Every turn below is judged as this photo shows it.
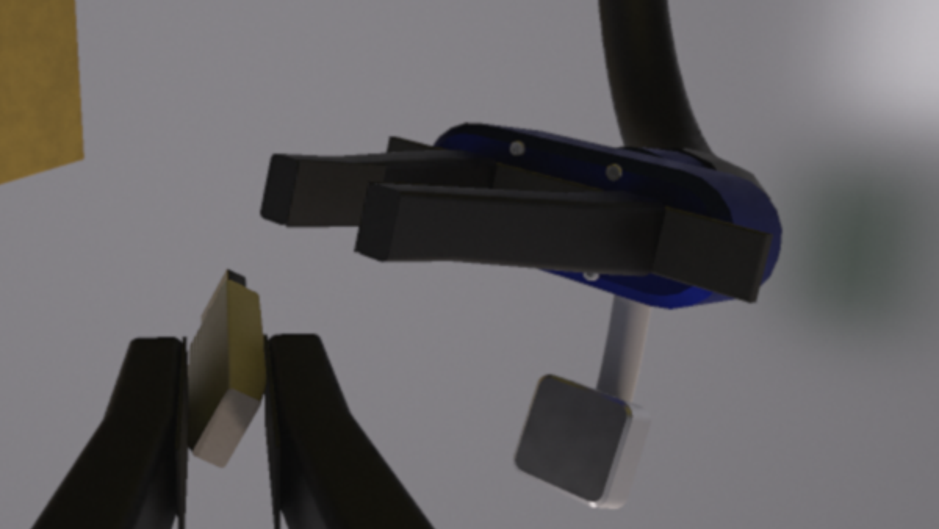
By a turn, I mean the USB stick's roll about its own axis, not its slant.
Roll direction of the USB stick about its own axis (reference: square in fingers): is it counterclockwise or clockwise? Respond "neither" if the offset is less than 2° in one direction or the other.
Clockwise
